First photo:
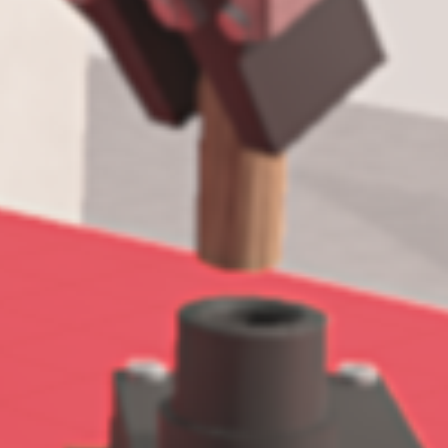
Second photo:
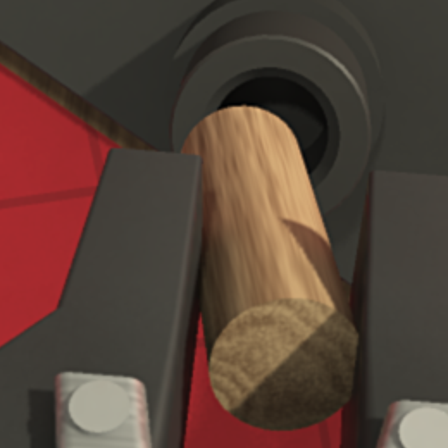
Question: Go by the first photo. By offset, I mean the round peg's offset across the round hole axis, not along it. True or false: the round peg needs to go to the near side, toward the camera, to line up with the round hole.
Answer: True

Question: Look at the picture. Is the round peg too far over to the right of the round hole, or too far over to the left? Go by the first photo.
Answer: left

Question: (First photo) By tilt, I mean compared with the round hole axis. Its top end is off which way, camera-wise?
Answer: Toward the camera.
